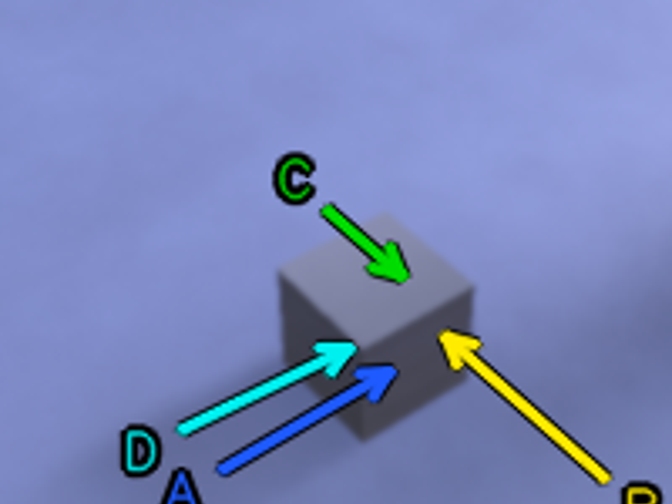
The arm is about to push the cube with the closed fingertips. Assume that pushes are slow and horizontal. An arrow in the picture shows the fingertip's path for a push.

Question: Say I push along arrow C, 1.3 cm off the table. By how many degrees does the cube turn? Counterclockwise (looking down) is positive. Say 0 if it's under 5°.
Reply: -24
